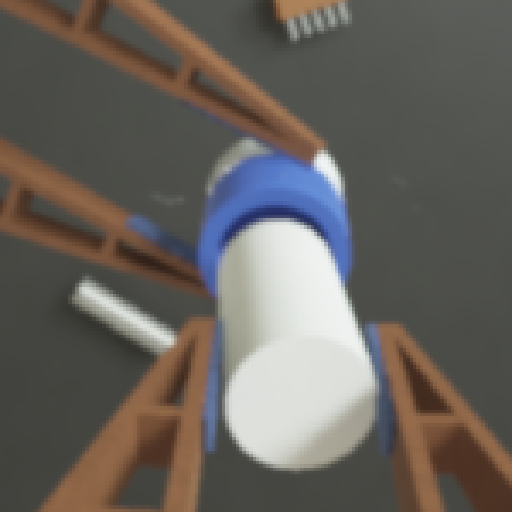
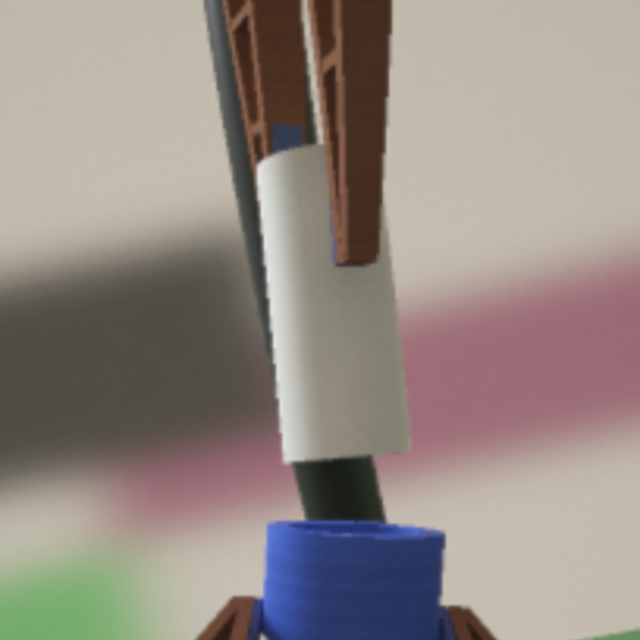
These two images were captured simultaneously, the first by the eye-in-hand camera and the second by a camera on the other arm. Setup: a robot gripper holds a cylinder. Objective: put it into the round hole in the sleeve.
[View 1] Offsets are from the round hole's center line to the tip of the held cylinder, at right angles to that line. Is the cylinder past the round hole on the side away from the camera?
No

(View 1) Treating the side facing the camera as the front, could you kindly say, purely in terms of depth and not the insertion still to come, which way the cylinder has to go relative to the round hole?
Toward the back

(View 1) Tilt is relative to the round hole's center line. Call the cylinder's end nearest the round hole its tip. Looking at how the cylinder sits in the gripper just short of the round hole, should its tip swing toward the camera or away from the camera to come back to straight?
Its tip should swing 7° toward the camera.

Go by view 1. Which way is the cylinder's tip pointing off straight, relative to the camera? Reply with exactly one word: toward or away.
away

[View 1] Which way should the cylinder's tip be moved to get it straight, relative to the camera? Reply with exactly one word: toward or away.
toward

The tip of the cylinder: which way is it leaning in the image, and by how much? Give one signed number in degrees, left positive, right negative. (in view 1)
4°

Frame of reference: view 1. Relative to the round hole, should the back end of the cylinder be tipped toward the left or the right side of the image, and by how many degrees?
Toward the left side, 4 degrees

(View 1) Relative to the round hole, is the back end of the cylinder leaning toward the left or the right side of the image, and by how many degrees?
Toward the right side, 4 degrees
